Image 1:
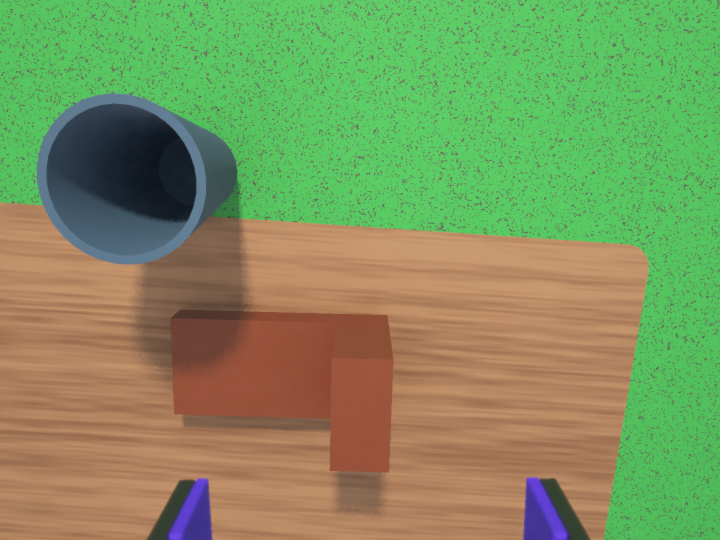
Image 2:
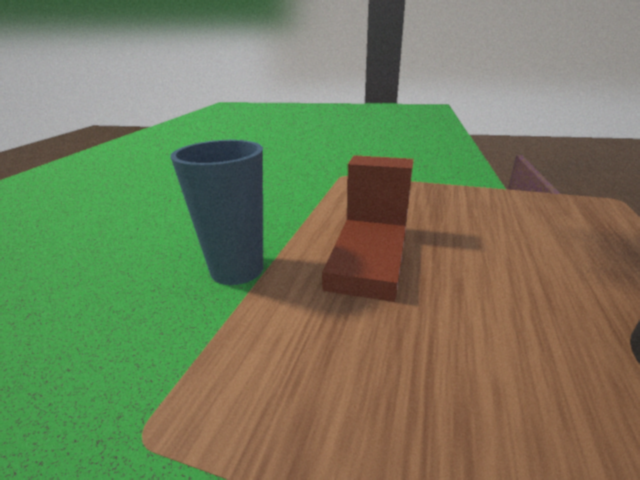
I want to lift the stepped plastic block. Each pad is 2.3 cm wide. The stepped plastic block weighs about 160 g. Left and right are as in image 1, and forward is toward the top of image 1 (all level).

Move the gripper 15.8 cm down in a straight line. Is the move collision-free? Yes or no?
Yes
